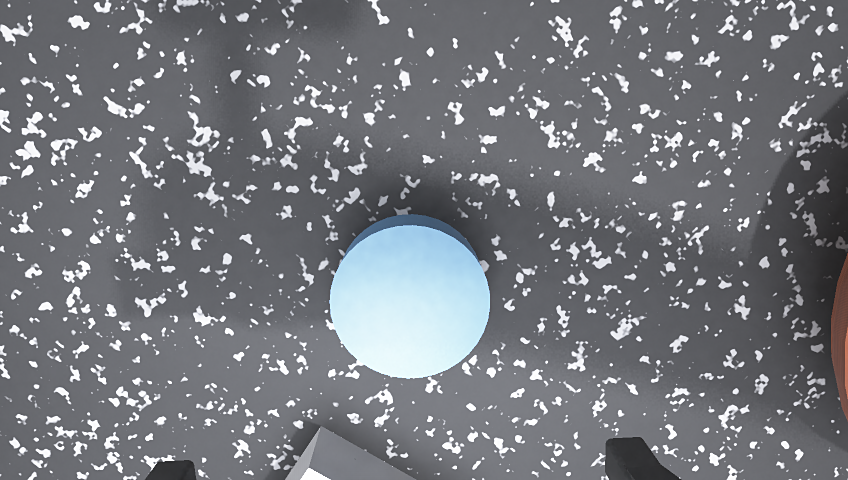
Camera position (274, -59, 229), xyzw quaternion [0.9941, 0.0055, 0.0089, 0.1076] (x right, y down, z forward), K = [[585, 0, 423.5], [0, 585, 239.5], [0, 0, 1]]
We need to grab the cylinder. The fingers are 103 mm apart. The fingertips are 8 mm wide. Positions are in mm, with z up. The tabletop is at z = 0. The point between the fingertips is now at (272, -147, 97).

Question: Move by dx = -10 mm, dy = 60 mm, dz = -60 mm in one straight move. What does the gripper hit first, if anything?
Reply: Nothing

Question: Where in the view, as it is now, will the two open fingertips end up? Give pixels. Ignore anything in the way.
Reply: (220, 204) and (532, 189)

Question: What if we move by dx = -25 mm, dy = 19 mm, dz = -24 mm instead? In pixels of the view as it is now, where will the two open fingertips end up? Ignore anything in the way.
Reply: (134, 367) and (495, 348)

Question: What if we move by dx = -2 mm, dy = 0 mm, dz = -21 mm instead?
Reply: (217, 432) and (576, 414)
